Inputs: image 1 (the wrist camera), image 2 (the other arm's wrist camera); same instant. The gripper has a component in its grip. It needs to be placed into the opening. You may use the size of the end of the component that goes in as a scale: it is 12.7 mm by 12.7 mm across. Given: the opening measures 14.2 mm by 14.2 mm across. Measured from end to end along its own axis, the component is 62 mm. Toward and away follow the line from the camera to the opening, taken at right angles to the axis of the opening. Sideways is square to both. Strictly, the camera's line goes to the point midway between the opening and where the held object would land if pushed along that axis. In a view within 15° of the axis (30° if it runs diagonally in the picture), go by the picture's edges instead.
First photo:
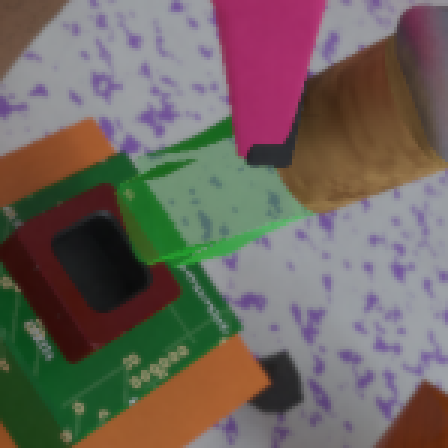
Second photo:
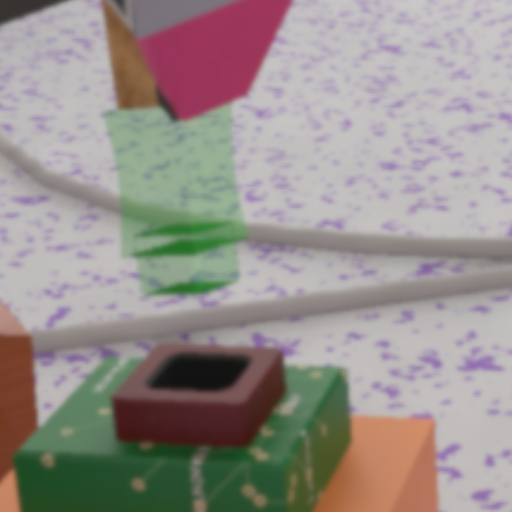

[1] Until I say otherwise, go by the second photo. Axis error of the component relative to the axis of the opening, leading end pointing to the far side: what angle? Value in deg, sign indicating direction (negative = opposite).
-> -12
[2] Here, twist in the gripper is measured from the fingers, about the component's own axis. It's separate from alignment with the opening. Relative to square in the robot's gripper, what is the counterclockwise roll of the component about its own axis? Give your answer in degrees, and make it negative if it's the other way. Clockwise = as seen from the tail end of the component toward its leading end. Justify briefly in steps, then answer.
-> Across its leading end, its midline runs from (160, 288) to (222, 287)
Square in the fingers, that would run from (171, 285) to (211, 290)
So it's rolled about 25° counterclockwise
So: 25
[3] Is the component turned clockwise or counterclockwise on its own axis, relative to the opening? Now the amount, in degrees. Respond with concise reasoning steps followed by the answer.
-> Across its leading end, its midline runs from (160, 288) to (222, 287)
Matched to the opening, that would run from (156, 290) to (226, 286)
So it's rolled about 12° clockwise
So: Clockwise, 12°
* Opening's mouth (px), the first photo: (103, 260)
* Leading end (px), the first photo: (152, 221)
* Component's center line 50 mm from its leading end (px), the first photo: (419, 101)
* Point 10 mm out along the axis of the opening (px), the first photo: (135, 234)
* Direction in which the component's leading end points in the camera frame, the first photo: [-0.64, 0.23, 0.73]
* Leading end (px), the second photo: (191, 288)
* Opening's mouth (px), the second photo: (199, 371)
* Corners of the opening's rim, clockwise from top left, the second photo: (173, 352), (252, 356), (226, 391), (143, 387)
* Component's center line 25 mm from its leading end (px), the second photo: (172, 136)
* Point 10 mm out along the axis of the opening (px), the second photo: (193, 315)
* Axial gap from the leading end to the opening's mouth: 14.8 mm
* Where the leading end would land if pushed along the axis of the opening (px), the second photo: (199, 371)
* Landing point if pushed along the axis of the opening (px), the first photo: (103, 261)
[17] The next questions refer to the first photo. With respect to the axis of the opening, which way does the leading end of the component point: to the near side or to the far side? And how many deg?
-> Near side, 4°
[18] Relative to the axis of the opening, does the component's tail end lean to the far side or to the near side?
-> Far side
